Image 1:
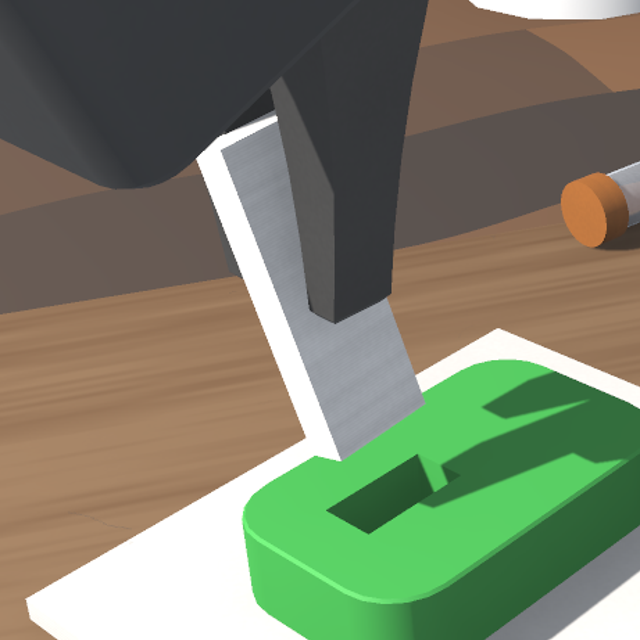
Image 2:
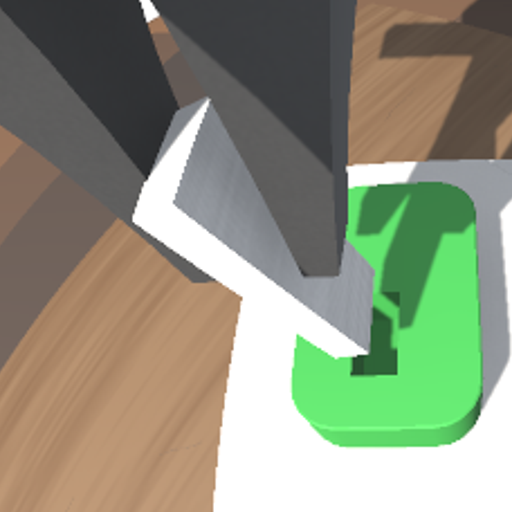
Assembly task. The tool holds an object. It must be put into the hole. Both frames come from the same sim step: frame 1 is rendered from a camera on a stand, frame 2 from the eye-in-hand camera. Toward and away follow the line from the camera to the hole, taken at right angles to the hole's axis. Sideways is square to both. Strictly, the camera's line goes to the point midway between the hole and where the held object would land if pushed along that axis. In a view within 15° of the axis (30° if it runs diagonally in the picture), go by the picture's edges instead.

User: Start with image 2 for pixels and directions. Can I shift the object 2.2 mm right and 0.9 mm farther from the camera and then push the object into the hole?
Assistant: Not yet. Tilt the object's upper end 16° right, pivoting on its tip. Then make that move, and guide it straight in.
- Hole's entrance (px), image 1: (394, 492)
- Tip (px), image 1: (369, 429)
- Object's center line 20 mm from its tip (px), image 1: (319, 295)
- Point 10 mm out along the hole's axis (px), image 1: (387, 430)
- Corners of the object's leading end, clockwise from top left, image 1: (313, 454), (396, 398), (425, 403), (341, 461)
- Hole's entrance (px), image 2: (375, 332)
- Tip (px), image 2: (355, 312)
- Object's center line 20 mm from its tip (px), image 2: (288, 256)
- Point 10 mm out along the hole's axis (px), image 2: (366, 305)
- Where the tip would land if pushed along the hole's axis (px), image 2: (366, 340)
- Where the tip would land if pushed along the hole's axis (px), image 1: (376, 493)
